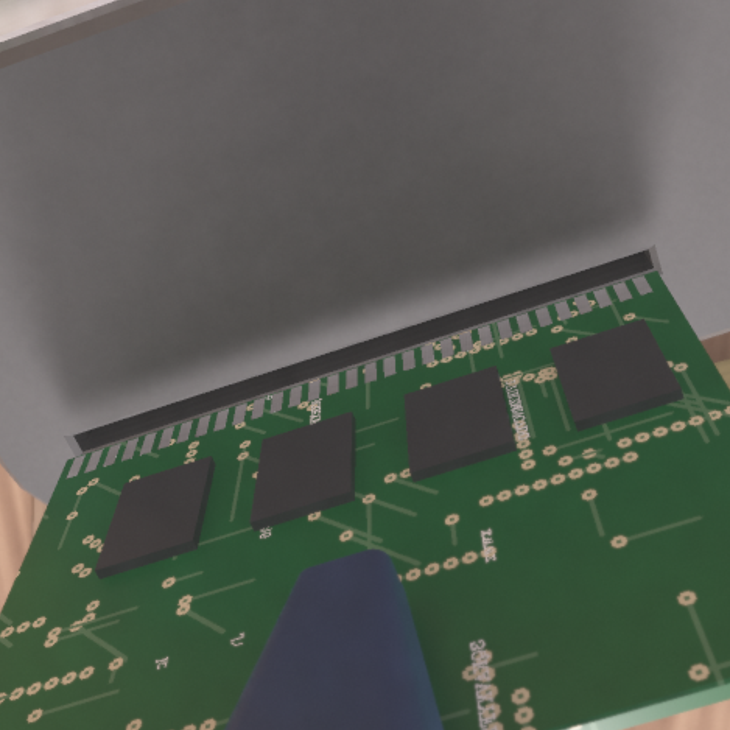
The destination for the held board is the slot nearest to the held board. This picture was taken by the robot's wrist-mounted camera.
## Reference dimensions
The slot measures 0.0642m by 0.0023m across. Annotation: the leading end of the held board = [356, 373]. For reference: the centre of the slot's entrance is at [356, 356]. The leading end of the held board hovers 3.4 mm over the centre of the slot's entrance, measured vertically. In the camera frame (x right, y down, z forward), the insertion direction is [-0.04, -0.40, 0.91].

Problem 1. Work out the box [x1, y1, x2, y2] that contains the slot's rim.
[75, 253, 650, 454]

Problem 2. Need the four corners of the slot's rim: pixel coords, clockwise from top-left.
[75, 437], [645, 253], [650, 272], [85, 454]

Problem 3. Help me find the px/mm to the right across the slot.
9.5

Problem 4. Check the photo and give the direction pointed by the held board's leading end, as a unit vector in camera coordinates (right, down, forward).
[-0.04, -0.40, 0.91]

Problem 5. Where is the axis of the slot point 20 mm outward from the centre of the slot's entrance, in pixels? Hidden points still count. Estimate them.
[356, 468]

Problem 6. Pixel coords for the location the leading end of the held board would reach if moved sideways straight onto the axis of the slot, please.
[356, 373]

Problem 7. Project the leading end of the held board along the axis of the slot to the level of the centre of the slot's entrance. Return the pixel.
[356, 356]

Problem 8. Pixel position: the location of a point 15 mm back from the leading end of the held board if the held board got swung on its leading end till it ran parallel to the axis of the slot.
[356, 458]

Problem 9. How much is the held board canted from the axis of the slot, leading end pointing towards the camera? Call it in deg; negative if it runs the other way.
0

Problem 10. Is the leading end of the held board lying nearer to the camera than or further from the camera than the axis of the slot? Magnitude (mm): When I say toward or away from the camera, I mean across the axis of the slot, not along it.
0.0 mm

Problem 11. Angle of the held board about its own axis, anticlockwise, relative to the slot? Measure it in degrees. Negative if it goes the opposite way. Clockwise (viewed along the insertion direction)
0

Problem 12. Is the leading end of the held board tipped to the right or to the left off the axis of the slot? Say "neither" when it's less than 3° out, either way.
neither
